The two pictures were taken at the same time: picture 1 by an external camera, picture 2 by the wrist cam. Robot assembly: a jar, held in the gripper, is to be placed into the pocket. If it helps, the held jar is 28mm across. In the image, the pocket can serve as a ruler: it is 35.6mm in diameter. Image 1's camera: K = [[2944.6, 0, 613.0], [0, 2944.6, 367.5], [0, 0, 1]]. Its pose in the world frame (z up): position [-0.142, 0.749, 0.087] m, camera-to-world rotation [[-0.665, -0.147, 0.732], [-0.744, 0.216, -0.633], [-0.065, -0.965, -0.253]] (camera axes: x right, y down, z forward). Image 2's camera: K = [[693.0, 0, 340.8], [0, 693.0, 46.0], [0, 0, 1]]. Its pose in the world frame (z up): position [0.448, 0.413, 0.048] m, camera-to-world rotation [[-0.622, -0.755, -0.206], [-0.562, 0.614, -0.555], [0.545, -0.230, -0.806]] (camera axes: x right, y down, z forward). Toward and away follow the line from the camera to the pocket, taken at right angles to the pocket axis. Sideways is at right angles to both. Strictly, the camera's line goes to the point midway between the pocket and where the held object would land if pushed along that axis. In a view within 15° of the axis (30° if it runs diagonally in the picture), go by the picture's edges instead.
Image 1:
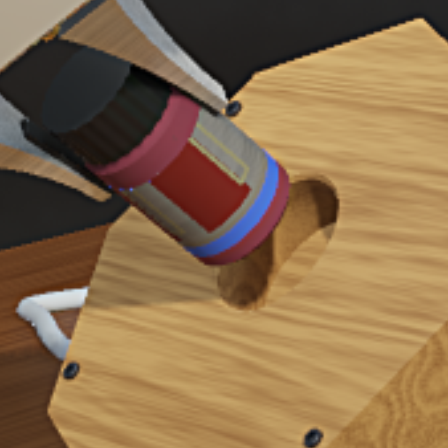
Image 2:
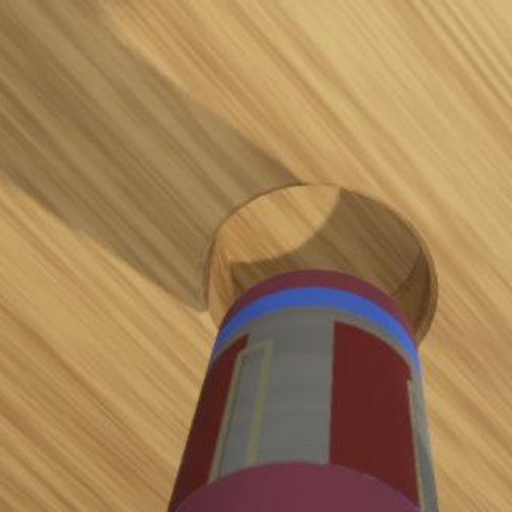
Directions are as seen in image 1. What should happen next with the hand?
It's lined up and straight, so slide it straight in.
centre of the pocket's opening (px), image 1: (274, 242)
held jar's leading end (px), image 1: (247, 218)
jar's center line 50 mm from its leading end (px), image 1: (93, 87)
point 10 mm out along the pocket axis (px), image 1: (245, 217)
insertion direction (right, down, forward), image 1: [0.58, 0.52, 0.63]
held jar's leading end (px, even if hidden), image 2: (316, 348)
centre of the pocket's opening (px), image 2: (316, 292)
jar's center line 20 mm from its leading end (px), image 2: (307, 471)
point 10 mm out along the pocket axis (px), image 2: (312, 336)
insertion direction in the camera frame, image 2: [0.02, -0.28, 0.96]
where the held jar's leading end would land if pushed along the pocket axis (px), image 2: (320, 301)
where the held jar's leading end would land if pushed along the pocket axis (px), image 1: (277, 244)
